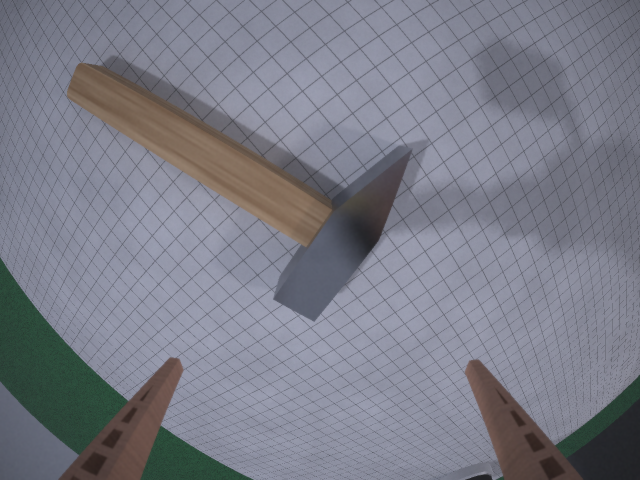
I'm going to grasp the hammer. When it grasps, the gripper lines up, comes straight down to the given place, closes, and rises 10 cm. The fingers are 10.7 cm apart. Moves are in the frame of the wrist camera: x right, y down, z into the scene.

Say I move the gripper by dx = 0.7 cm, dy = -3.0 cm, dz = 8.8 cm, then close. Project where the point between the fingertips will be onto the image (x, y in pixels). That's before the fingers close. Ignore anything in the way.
[332, 267]

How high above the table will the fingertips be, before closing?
1.2 cm

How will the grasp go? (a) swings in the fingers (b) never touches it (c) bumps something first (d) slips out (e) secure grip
a

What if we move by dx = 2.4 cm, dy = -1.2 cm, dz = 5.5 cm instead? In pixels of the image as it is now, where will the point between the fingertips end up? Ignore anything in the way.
[368, 307]

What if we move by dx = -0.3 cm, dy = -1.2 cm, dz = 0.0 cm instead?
[315, 342]
